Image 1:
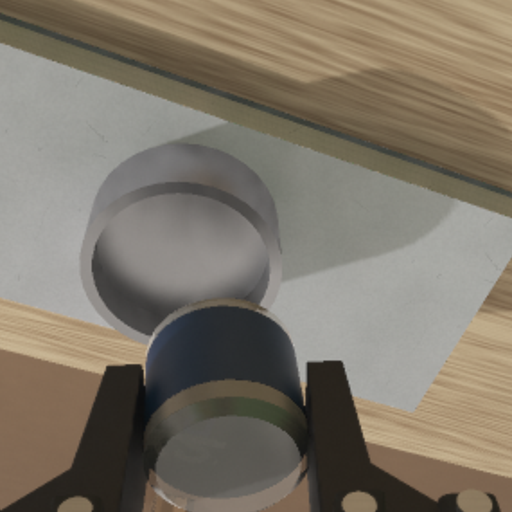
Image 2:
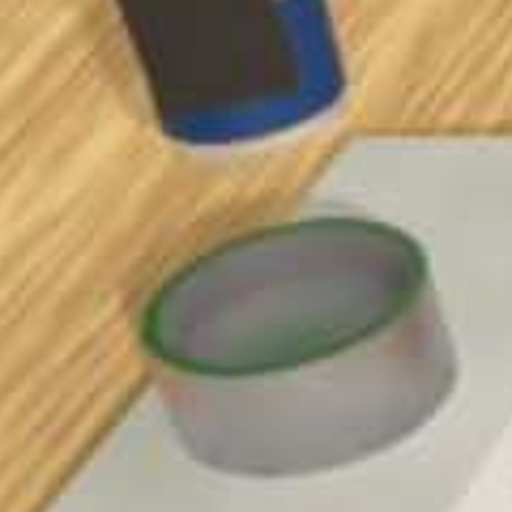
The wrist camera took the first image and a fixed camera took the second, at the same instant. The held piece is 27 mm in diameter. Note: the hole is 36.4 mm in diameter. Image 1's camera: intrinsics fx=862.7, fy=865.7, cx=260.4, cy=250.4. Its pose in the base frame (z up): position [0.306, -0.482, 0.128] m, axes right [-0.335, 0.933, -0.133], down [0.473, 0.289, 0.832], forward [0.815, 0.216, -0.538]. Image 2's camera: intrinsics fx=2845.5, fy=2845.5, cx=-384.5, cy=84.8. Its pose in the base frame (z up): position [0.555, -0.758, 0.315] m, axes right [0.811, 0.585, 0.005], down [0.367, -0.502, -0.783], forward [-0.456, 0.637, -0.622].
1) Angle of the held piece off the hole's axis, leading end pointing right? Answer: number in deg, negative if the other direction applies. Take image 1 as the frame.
-3
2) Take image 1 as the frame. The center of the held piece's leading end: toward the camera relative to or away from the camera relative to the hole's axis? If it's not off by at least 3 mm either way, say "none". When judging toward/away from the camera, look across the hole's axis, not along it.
none
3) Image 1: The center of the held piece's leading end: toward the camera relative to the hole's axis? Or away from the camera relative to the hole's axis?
away
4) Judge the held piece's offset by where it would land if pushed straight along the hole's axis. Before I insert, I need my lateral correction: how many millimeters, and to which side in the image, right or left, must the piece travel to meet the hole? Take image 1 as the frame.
8.2 mm, left
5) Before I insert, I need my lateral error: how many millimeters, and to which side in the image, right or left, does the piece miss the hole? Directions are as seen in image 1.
8.2 mm, right
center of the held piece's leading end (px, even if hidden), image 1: (220, 350)
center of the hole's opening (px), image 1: (181, 271)
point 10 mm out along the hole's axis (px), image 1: (178, 300)
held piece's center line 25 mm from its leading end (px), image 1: (227, 451)
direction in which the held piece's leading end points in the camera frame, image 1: [-0.09, -0.55, 0.83]
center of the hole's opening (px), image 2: (281, 294)
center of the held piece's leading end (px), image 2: (259, 128)
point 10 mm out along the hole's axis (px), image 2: (262, 235)
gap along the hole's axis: 22.7 mm
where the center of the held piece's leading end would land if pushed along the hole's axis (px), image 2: (302, 262)
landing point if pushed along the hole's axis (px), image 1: (221, 280)
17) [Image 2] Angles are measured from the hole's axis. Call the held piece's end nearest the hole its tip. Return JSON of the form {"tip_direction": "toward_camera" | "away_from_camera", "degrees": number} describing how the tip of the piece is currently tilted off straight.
{"tip_direction": "toward_camera", "degrees": 3}
